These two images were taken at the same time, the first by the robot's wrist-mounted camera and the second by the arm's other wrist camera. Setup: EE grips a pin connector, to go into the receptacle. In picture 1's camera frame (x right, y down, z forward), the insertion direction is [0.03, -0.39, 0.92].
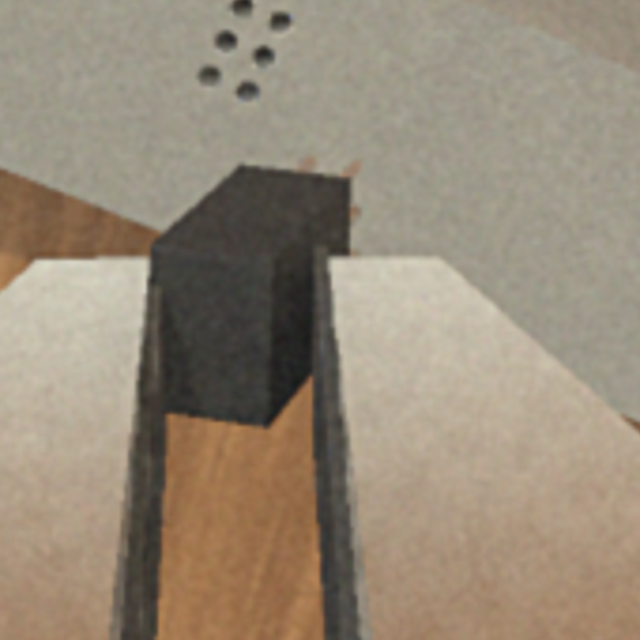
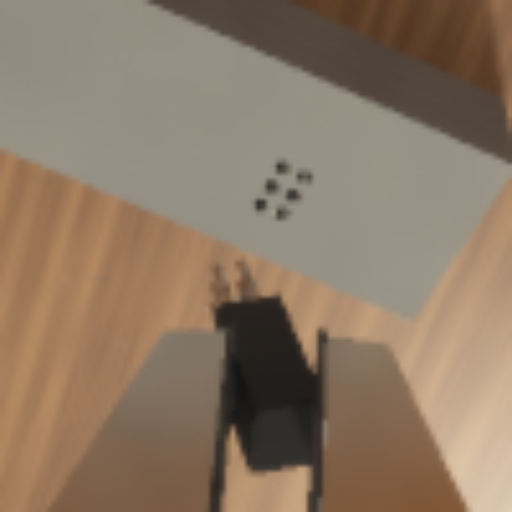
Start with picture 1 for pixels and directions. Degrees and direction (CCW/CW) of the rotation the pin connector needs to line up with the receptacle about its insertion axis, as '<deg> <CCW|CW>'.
23.6 CW
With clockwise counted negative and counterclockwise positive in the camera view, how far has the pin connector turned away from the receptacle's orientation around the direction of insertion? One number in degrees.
+23.6°
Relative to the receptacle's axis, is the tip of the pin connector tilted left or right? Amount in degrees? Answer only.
right, 17.1 degrees
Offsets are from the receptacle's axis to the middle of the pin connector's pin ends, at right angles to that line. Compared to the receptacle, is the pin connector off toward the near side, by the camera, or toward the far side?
Toward the far side, 1.2 mm.
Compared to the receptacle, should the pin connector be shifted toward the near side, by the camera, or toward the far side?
Toward the near side, 1.2 mm.
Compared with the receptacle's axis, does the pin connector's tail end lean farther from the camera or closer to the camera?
closer
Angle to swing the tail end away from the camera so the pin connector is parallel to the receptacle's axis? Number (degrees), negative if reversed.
7.6
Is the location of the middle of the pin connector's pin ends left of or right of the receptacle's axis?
right
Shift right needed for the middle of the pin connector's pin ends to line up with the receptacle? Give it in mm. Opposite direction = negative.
-5.2
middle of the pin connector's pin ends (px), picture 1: (331, 210)
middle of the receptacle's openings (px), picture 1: (244, 50)
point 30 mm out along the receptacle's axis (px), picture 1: (230, 276)
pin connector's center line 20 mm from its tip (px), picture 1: (212, 334)
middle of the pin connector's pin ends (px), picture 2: (227, 284)
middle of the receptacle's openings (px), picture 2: (282, 191)
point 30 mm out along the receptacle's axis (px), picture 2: (279, 363)
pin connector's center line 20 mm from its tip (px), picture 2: (284, 433)
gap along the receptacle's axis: 19.6 mm
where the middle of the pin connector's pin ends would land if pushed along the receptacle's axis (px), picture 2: (232, 178)
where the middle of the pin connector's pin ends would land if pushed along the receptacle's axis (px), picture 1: (329, 70)
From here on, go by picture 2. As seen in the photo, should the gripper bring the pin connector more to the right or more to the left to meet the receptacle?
It should bring it more to the right.
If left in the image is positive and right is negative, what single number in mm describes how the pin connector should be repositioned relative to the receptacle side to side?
-5.2 mm
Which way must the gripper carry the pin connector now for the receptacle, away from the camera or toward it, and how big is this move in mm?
Away from the camera, 1.4 mm.
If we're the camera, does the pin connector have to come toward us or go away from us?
away from us
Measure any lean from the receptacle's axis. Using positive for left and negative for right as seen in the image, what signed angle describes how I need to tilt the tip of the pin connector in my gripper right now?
-16.8°
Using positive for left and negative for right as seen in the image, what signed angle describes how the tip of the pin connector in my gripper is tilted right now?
16.8°
